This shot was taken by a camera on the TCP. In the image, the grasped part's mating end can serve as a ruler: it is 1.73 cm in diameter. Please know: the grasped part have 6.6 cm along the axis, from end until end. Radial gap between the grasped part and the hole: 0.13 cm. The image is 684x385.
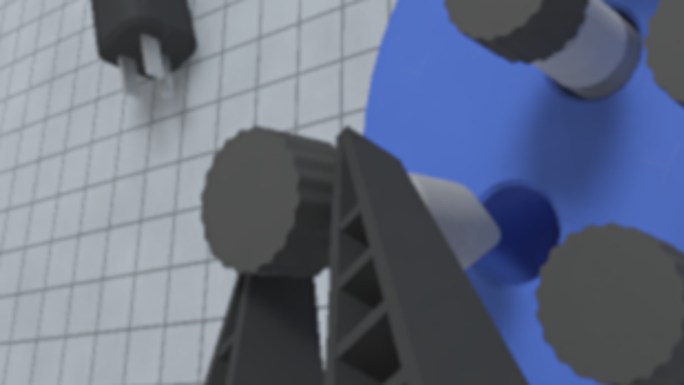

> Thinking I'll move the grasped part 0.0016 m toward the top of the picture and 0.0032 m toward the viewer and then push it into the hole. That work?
Not yet. Swing the grasped part's rear end 6° toward the top of the picture, pivoting on its tip. Then make that move, and guide it straight in.
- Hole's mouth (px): [510, 233]
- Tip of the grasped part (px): [490, 234]
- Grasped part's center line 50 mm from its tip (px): [319, 208]
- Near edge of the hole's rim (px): [554, 249]
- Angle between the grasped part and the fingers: 60°
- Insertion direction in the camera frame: [0.66, 0.33, 0.68]
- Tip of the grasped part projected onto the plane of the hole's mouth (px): [495, 236]
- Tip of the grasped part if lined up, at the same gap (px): [506, 231]
